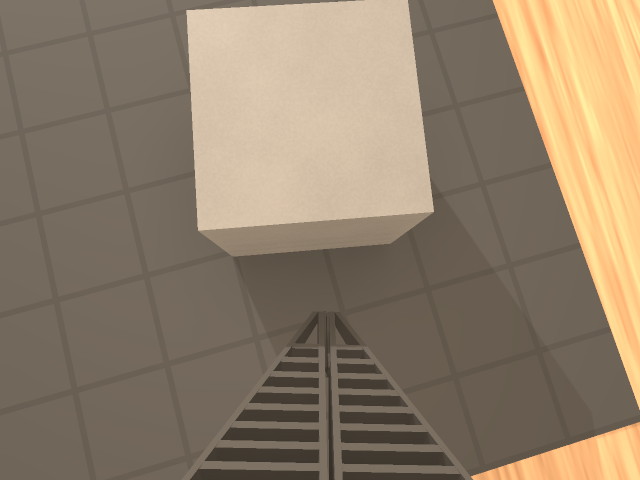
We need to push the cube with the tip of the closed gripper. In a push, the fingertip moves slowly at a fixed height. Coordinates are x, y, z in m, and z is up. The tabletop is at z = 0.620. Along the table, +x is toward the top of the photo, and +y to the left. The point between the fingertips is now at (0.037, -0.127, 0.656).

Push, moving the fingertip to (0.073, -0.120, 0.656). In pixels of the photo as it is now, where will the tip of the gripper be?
(306, 205)

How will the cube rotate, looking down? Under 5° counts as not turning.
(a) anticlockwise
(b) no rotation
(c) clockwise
b

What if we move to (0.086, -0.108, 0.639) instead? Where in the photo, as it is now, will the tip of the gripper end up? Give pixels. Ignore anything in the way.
(271, 180)
